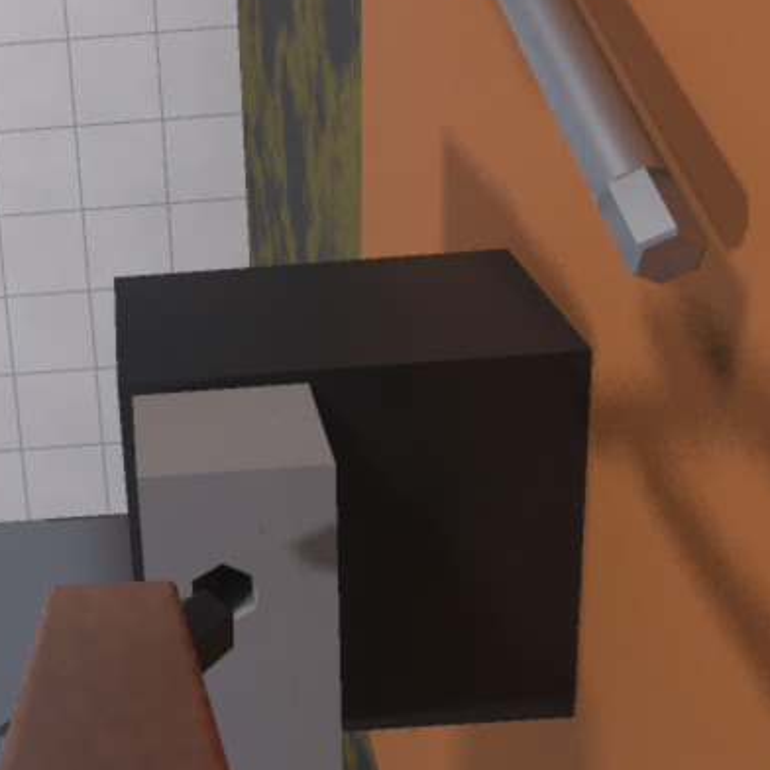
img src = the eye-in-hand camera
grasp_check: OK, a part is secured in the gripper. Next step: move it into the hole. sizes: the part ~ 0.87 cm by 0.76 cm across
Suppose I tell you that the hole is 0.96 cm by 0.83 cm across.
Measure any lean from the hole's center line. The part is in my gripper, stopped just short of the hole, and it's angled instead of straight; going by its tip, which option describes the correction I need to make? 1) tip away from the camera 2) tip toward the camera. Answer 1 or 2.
2

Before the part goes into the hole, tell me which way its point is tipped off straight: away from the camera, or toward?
Away

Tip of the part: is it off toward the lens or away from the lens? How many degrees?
Away from the lens, 23°

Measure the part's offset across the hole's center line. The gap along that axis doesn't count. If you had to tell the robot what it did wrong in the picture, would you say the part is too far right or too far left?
I'd say it's too far left.

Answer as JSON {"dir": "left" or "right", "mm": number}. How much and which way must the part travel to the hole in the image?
{"dir": "right", "mm": 2.8}

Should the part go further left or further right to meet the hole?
right

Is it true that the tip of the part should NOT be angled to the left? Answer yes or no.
no

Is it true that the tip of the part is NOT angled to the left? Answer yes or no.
yes

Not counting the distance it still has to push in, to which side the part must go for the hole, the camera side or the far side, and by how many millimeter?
To the far side, 3.6 mm.

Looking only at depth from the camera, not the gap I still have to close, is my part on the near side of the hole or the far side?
It's on the near side.
